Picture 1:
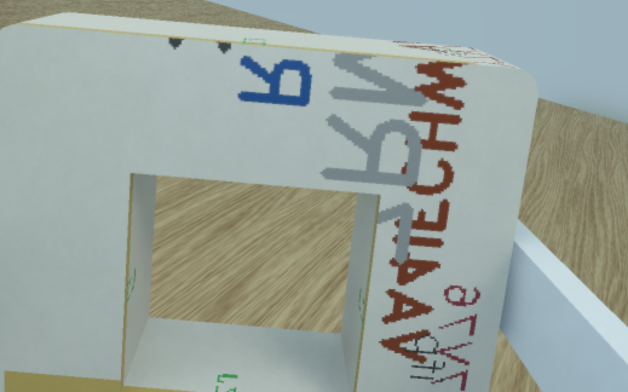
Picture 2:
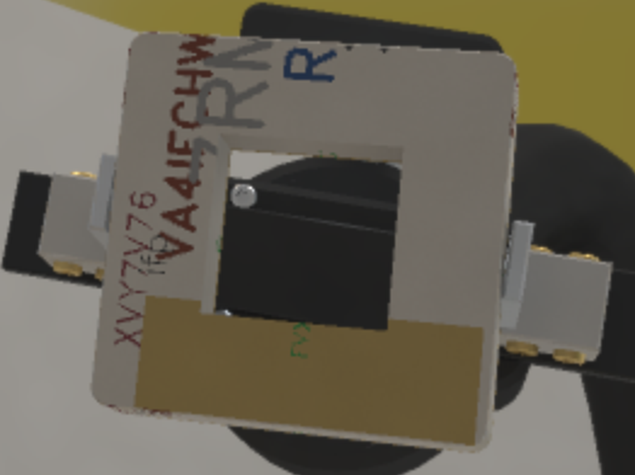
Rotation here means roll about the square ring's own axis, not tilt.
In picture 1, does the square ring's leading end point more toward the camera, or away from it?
Away
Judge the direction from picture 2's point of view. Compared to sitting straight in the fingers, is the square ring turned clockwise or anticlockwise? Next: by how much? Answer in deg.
4 degrees anticlockwise
